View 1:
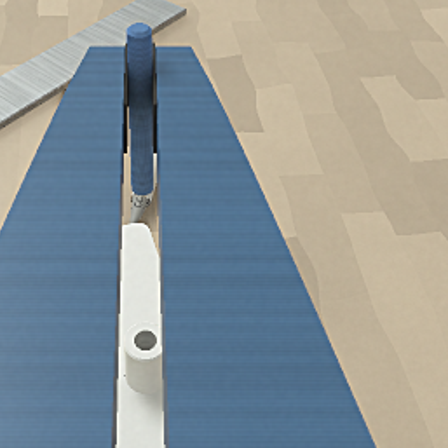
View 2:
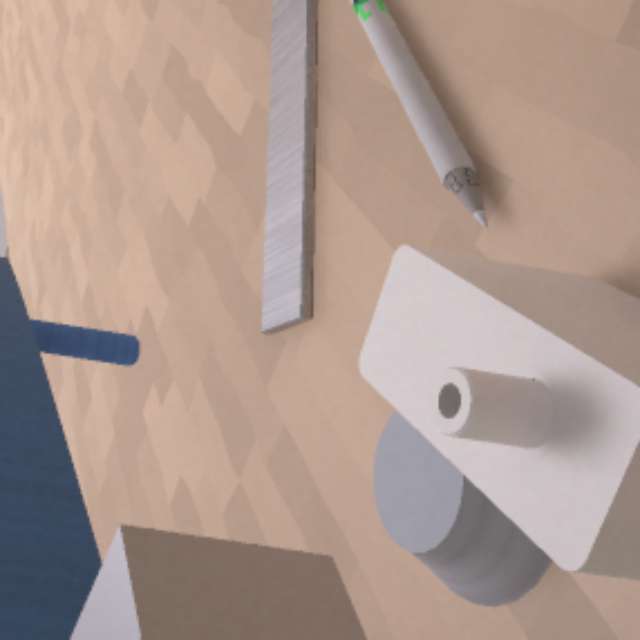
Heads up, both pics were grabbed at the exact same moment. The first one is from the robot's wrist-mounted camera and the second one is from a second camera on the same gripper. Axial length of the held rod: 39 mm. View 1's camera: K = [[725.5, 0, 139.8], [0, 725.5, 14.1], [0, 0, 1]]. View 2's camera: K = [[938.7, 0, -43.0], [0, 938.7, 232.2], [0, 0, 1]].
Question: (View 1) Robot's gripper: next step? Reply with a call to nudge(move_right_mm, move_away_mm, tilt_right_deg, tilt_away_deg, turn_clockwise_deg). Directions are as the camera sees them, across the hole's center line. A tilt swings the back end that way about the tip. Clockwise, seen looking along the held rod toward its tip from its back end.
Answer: nudge(-0.1, -0.1, 0, 0, 0)
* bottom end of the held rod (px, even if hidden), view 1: [142, 189]
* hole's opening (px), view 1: [145, 340]
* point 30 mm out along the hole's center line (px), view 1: [143, 254]
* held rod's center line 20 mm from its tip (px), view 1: [140, 112]
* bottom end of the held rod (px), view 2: [136, 351]
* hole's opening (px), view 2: [449, 400]
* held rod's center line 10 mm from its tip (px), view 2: [69, 341]
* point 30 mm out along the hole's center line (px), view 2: [260, 371]
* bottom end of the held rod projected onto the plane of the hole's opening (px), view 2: [449, 400]
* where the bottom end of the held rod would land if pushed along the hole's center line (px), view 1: [145, 339]
